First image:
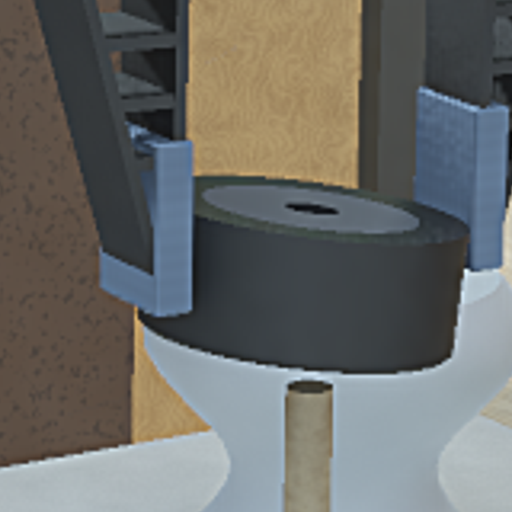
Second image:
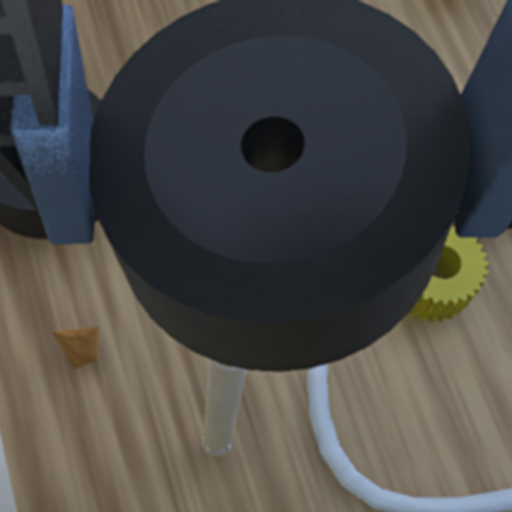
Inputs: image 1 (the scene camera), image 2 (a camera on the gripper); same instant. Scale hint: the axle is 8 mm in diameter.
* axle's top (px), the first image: (309, 386)
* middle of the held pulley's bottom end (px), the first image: (295, 336)
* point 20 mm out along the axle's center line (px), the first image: (311, 273)
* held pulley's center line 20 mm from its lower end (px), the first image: (310, 219)
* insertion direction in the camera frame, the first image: [-0.08, 0.95, 0.30]
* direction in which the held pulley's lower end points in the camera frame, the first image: [-0.16, 0.97, 0.20]
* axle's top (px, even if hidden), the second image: (241, 267)
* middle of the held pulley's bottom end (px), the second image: (276, 219)
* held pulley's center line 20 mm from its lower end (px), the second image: (272, 151)
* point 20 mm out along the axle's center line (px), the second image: (250, 210)
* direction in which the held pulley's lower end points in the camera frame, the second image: [0.14, 0.31, 0.94]
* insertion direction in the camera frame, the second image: [0.01, 0.33, 0.94]
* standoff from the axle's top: 10.6 mm
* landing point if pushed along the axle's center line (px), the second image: (270, 248)
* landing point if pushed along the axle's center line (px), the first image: (294, 396)

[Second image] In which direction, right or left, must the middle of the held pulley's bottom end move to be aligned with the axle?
left

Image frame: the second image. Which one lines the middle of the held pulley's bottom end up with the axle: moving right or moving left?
left

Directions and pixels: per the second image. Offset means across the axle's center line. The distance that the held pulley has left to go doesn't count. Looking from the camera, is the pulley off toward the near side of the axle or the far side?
Far side

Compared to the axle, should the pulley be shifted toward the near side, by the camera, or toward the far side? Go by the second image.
Toward the near side, 4.5 mm.

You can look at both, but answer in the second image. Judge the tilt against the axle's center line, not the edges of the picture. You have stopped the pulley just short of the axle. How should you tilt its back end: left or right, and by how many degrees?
Right, 7.0°

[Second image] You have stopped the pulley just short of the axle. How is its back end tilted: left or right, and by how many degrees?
Left, 7.0°
